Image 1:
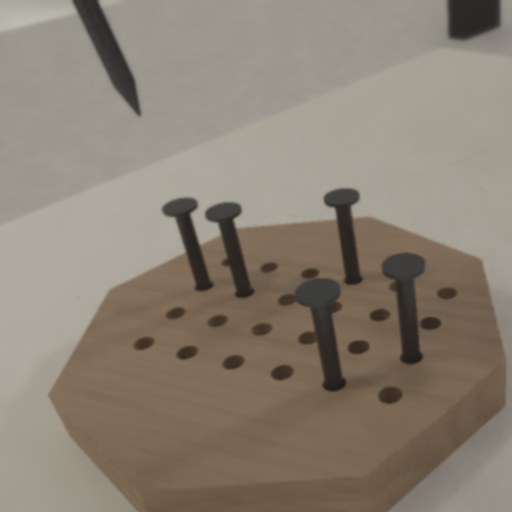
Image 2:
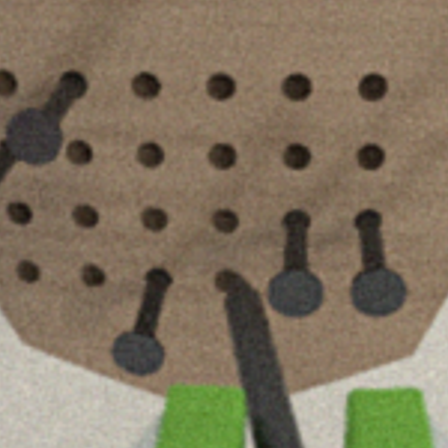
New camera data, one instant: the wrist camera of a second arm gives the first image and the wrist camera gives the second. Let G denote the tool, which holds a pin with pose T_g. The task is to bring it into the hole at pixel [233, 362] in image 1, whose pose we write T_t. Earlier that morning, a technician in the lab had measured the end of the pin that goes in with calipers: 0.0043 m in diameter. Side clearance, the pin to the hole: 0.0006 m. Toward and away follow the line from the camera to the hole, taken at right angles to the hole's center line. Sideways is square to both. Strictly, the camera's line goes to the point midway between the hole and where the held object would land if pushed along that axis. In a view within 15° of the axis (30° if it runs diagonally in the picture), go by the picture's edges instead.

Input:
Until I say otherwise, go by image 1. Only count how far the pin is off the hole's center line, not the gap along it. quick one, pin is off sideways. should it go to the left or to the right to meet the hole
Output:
to the right

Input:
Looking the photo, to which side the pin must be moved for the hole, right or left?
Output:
Right

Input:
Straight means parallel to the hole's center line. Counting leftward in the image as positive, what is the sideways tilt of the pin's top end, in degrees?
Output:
8.3°

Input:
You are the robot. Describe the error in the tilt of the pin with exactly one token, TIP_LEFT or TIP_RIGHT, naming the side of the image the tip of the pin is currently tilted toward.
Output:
TIP_RIGHT

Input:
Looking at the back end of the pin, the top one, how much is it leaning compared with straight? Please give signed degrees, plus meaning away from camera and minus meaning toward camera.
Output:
+6.9°

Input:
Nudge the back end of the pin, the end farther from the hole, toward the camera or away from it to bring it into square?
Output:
Toward the camera

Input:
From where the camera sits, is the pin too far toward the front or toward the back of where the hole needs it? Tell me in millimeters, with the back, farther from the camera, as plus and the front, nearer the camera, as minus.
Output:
+6 mm

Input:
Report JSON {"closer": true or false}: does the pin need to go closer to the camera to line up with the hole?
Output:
{"closer": true}
